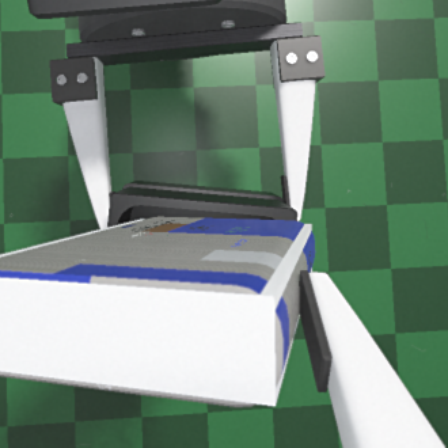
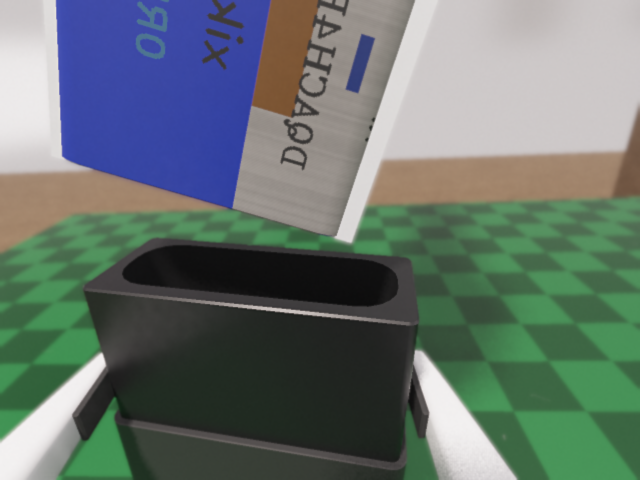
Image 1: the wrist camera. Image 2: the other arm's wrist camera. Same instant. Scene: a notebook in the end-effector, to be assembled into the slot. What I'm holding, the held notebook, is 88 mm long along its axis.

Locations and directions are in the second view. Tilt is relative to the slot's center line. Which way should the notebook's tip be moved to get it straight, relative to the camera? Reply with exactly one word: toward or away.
toward
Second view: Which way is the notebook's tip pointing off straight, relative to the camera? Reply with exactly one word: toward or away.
away
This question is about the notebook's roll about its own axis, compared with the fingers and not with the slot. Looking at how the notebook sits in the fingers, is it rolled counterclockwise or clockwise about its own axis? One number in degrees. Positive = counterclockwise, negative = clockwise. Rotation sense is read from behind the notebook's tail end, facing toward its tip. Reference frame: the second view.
0
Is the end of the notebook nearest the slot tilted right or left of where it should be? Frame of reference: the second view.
left
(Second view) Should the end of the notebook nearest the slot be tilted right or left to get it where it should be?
right
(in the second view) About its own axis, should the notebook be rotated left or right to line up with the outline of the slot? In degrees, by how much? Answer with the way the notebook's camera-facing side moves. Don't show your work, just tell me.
5 deg left
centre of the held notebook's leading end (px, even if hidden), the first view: (224, 243)
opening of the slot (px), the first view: (201, 238)
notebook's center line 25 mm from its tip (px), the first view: (202, 257)
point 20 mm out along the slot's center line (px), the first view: (200, 248)
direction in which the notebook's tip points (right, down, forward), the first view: [0.27, 0.09, 0.96]
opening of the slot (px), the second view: (258, 271)
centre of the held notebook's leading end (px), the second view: (213, 187)
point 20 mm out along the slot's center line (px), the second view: (251, 180)
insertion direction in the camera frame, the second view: [0.00, 0.91, 0.41]
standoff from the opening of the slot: 18.8 mm
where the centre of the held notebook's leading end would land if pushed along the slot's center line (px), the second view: (223, 272)
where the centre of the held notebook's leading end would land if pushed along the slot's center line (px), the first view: (221, 234)
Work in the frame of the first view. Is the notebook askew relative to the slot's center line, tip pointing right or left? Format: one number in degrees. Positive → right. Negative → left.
15
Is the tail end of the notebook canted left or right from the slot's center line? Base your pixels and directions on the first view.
left
